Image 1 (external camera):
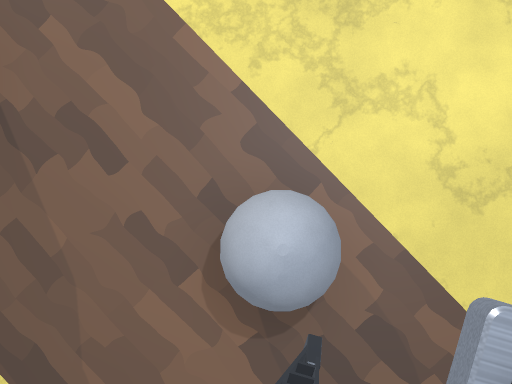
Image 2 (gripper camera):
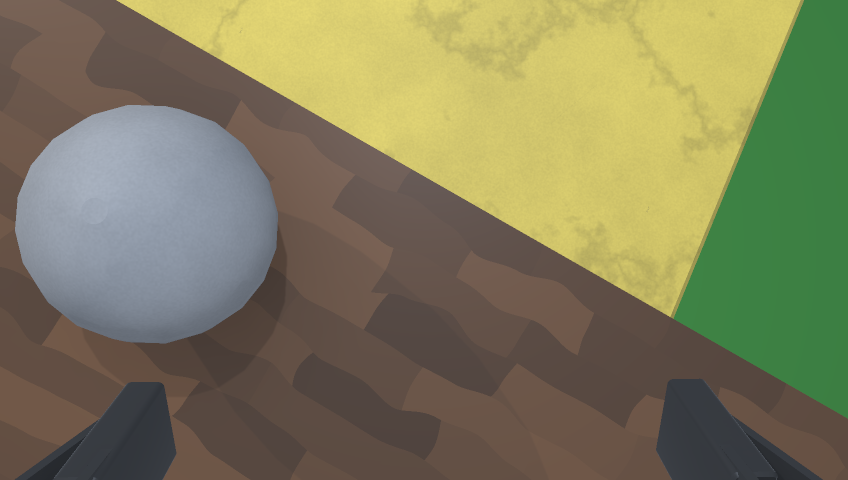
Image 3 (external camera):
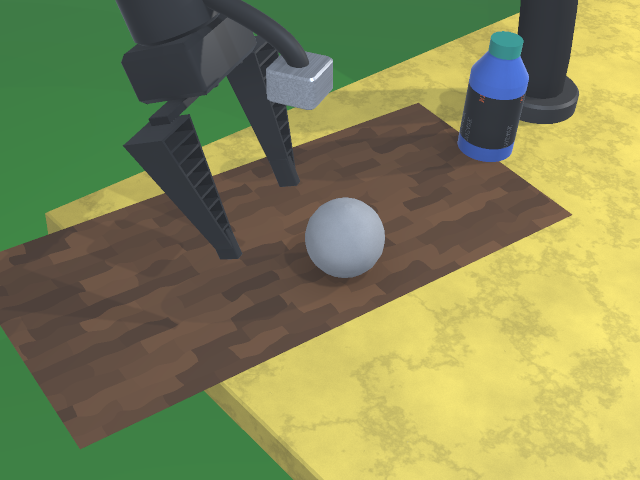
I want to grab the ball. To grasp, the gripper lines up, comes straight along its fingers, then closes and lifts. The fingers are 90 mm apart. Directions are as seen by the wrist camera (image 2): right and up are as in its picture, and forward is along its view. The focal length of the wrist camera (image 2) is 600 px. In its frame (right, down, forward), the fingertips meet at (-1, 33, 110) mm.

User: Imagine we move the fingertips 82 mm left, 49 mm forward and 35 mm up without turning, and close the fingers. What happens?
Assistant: It's held firmly, and lifts cleanly.

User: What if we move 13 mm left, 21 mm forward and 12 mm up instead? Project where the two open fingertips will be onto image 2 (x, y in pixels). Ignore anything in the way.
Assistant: (151, 337) and (563, 334)
